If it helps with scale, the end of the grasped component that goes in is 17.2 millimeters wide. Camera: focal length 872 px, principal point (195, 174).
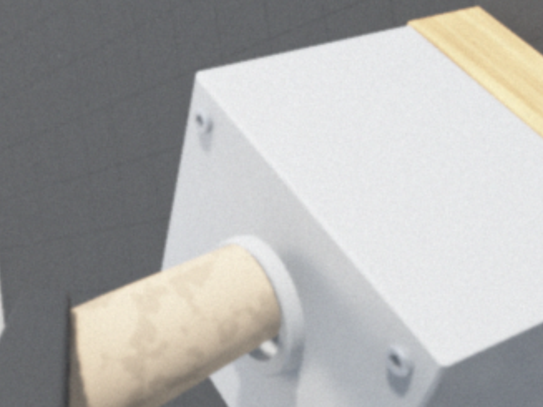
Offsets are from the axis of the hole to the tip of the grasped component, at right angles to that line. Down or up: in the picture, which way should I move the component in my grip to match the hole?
down

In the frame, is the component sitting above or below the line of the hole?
Above

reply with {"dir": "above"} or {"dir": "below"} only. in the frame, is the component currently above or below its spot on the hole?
{"dir": "above"}

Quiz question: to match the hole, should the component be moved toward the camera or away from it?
Away from it

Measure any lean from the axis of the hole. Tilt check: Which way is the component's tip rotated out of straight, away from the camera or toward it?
The tip is rotated 6° toward the camera.

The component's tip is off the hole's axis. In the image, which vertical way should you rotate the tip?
Down
